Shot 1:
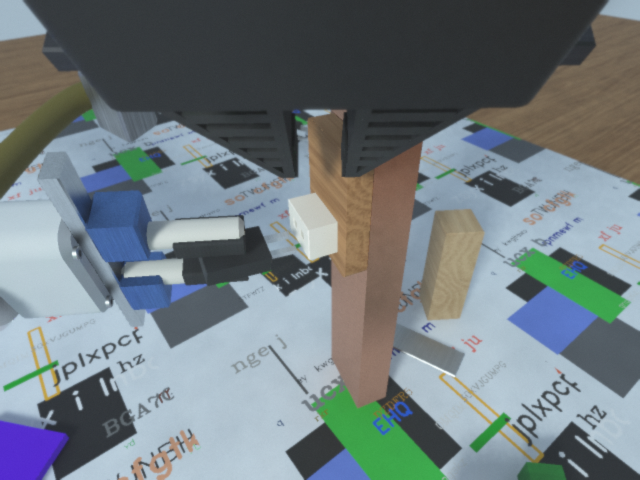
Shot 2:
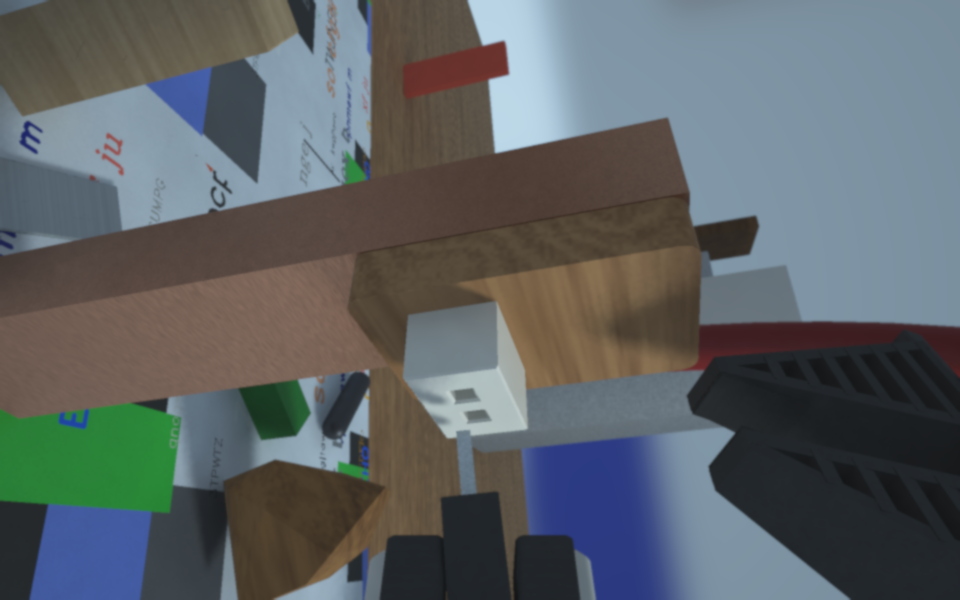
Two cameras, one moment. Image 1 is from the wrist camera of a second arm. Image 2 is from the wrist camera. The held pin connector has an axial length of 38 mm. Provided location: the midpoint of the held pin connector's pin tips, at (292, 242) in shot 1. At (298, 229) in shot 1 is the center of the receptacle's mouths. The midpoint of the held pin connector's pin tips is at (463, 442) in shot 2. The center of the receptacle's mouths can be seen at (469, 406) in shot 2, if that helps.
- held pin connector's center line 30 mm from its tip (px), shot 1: (221, 257)
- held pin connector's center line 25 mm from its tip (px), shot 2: (478, 595)
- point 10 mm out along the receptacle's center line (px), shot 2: (469, 461)
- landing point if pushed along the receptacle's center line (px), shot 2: (464, 419)
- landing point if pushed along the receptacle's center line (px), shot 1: (302, 239)
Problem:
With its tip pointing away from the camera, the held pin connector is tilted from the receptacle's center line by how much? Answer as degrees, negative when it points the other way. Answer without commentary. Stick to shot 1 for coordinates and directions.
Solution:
5
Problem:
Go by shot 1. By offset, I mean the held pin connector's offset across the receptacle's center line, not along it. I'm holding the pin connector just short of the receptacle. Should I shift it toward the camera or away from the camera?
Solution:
I should shift it away from the camera.
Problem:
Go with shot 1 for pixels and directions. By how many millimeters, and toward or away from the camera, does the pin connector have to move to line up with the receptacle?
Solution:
1.9 mm away from the camera.
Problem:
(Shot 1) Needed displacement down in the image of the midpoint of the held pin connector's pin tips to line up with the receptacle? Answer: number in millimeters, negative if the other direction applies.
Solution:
-4.5
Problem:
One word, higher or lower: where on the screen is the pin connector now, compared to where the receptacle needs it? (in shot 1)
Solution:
lower
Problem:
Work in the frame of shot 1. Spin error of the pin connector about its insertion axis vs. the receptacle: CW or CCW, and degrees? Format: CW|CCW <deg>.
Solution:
CW 15
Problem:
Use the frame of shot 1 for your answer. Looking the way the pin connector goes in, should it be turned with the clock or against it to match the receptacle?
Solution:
Against it
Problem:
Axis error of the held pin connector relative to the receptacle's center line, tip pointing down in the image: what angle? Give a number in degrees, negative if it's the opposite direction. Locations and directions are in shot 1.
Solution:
3
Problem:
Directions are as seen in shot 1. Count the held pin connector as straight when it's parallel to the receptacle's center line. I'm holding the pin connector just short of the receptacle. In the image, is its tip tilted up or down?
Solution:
Down
